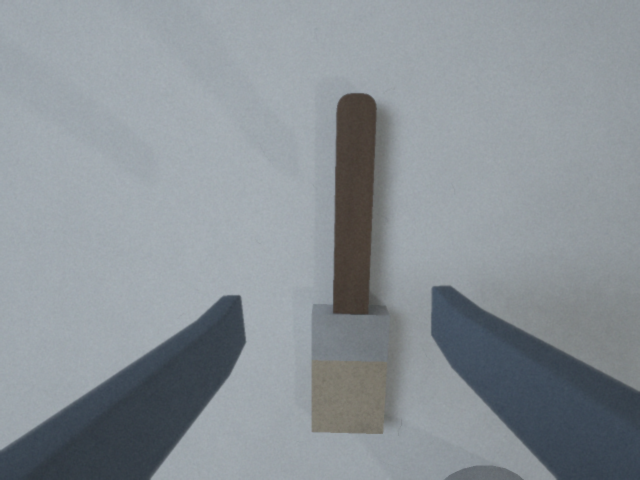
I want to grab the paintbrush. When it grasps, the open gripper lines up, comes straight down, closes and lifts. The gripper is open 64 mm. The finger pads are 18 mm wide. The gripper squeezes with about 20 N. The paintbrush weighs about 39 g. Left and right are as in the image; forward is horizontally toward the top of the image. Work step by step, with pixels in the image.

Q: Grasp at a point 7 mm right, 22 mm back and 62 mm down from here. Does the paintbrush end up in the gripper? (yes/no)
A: Open fingertips: (287, 307) and (406, 302)
Their height above the table: 4 mm
Way in: clear.
The fingers overlap it by 9 mm from their tips.
Width at the pads: 39 mm
Once gripped, the pads press on it head-on.
Weight: about 39 g
Center of mass: (350, 305), 3 mm horizontally from the middle of where it's gripped
The pads can hold that.
Answer: yes
